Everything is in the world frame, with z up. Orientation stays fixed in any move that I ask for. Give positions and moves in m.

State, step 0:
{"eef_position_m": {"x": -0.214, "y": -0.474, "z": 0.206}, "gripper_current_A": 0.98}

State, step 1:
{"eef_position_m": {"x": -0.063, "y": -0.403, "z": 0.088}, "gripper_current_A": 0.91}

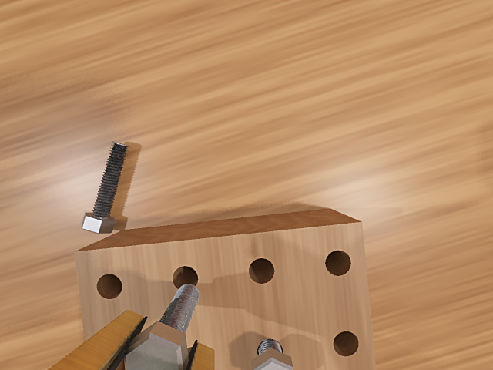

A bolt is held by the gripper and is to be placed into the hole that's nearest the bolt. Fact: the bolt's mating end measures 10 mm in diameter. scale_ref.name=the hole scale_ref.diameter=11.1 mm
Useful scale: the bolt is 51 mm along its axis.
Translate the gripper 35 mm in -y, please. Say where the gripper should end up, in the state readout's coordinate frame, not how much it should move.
{"x": -0.063, "y": -0.438, "z": 0.088}
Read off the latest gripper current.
0.91 A
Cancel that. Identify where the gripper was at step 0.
{"x": -0.214, "y": -0.474, "z": 0.206}
